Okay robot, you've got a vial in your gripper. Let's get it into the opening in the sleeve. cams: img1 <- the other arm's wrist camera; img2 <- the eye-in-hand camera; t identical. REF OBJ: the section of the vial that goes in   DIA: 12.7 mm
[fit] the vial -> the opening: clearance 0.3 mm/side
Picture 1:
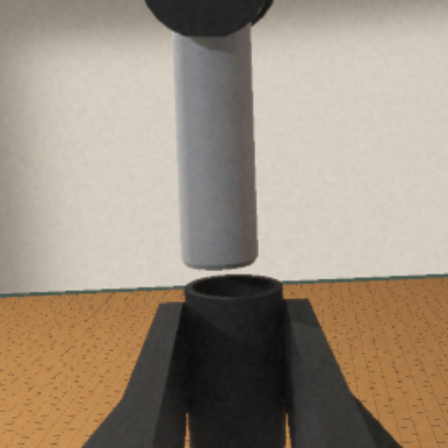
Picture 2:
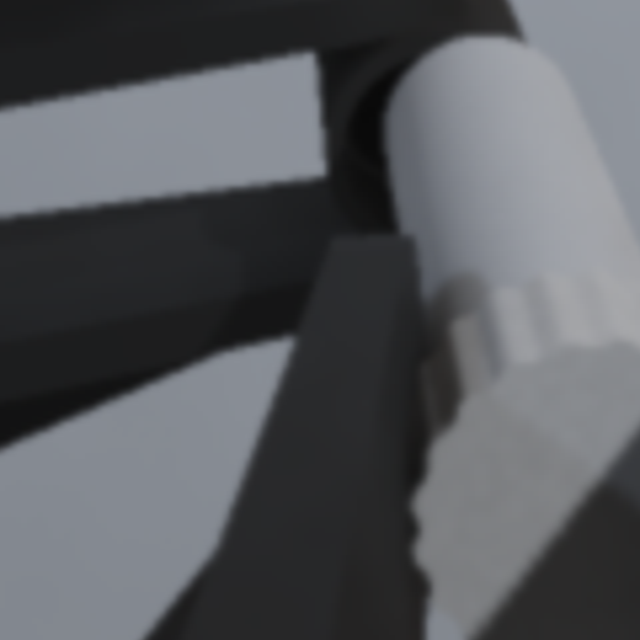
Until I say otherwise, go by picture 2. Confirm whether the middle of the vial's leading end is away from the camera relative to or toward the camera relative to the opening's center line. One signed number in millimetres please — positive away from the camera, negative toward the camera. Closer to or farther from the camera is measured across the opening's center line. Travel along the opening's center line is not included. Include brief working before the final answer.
Picture 2: tip at (481, 125), opening at (441, 148)
Picture 1: tip at (219, 262), opening at (233, 285)
Let g be the gap along the axis, d the offset away from picture 2's camera, and s the offset to the right in picture 2
s ≈ 2.9 mm
In picture 2 it looks -0.8 mm out along the axis: 0.33 g + 0.94 d - 0.03 s = -0.8
In picture 1 it looks 3.8 mm out along the axis: 0.97 g + 0.02 d + 0.25 s = 3.8
Solving: g = 3.2 mm, d = -1.9 mm
Final answer: -1.9

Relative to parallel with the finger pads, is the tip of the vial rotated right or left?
Left
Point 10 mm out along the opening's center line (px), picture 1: (231, 223)
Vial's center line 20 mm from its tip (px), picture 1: (215, 140)
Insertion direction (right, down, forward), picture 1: [0.03, 1.00, 0.06]
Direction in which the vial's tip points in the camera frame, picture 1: [0.03, 1.00, 0.06]
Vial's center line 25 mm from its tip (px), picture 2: (521, 261)
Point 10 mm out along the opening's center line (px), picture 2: (453, 198)
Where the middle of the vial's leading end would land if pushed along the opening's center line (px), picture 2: (476, 110)
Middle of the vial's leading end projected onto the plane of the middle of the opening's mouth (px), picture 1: (220, 281)
